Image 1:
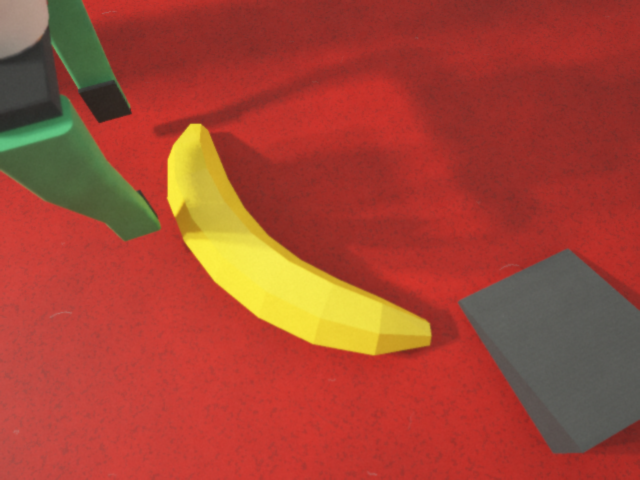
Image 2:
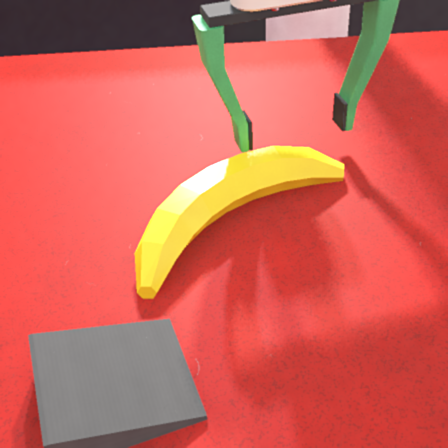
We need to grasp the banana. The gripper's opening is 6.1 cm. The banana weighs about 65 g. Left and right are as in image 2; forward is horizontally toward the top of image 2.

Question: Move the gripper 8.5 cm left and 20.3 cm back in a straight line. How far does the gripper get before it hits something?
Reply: About 1.2 cm
